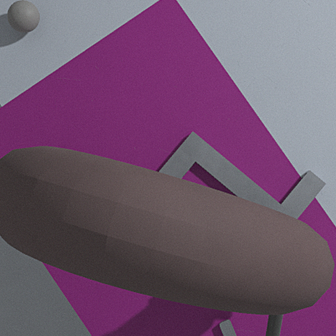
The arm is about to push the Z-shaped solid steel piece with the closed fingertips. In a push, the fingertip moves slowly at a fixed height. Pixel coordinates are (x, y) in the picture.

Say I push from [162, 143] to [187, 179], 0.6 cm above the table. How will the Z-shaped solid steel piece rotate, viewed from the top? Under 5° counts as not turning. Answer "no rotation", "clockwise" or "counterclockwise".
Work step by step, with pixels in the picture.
In the picture, it goes mostly down.
The center of mass is at [237, 183].
The push's line passes left of the center of mass.
Pushing down, left of the center of mass, turns it counterclockwise.
Answer: counterclockwise
